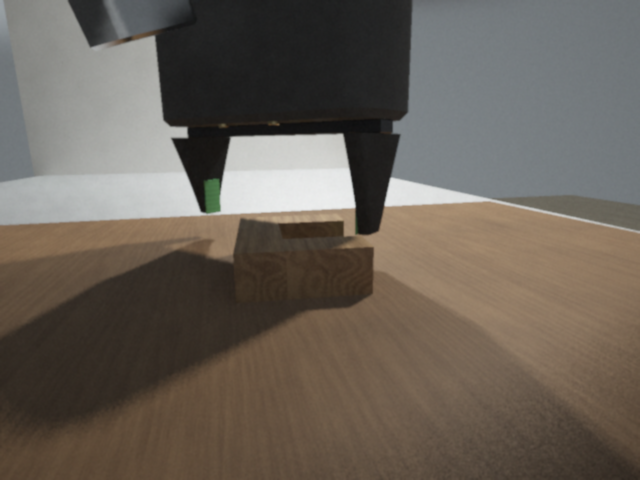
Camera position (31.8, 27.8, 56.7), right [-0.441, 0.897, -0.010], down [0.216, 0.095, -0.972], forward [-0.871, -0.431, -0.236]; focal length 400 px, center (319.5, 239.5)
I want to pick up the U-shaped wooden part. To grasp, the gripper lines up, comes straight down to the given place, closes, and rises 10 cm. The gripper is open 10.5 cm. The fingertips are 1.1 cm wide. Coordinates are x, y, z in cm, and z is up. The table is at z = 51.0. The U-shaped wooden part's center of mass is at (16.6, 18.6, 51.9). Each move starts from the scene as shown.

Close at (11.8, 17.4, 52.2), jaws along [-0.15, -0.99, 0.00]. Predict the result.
It slips out as the fingers close.

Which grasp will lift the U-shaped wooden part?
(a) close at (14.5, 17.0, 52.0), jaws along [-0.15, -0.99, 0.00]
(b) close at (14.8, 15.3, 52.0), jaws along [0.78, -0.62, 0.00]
(a)

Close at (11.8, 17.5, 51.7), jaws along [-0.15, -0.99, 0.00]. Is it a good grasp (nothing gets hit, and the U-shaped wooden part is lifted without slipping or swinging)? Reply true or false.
false

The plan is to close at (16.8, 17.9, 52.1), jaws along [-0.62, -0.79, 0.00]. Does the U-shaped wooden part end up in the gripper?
Yes.

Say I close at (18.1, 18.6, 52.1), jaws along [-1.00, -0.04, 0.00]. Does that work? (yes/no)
no

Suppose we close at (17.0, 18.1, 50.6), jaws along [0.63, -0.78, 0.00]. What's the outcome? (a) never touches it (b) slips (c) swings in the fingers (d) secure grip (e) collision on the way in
e

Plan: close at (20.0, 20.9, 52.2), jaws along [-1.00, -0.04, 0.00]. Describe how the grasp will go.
It's held firmly, and lifts cleanly.

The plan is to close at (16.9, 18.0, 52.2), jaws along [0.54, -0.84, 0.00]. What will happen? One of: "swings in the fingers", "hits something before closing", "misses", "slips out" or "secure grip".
secure grip
